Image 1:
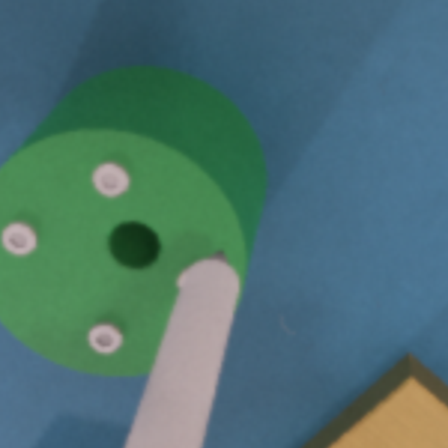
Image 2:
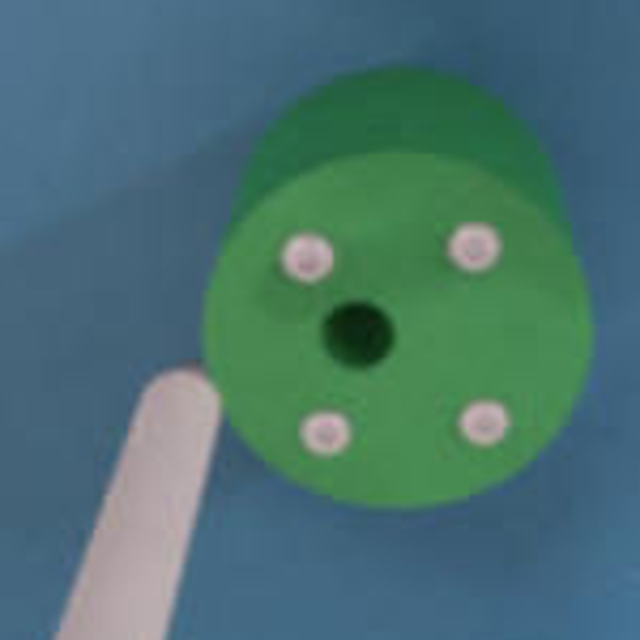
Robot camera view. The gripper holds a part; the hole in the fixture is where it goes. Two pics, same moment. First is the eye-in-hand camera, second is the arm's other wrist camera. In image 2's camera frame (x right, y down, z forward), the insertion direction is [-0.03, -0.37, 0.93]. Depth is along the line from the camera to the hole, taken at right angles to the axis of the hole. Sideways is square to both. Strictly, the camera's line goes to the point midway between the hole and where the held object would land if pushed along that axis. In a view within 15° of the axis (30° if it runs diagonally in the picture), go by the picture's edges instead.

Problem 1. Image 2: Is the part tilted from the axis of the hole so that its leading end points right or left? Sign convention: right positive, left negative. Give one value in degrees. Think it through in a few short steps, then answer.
Leading end at [195, 360]
30 mm back along its center line: [149, 511]
If it were straight, that would be at [151, 511]
The difference has a component of 1.7 px left
At about 12.0 px/mm, that's 1.7 / 12.0 = 0.1 mm
Its tail end leans asin(0.1 / 30) = 0° that way
Final answer: 0
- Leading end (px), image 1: [221, 251]
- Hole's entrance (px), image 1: [134, 246]
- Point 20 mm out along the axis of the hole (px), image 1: [105, 305]
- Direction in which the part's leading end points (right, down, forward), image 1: [-0.04, -0.36, 0.93]
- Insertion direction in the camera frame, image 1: [-0.03, -0.37, 0.93]
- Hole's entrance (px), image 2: [357, 337]
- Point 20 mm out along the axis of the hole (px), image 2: [351, 420]
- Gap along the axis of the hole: 13.0 mm
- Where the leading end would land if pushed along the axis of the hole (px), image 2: [210, 310]
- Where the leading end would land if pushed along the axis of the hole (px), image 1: [231, 216]
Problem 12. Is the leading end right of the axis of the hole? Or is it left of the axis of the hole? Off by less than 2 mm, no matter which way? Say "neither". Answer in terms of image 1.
Right
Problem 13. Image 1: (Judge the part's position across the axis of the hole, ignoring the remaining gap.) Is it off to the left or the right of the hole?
right
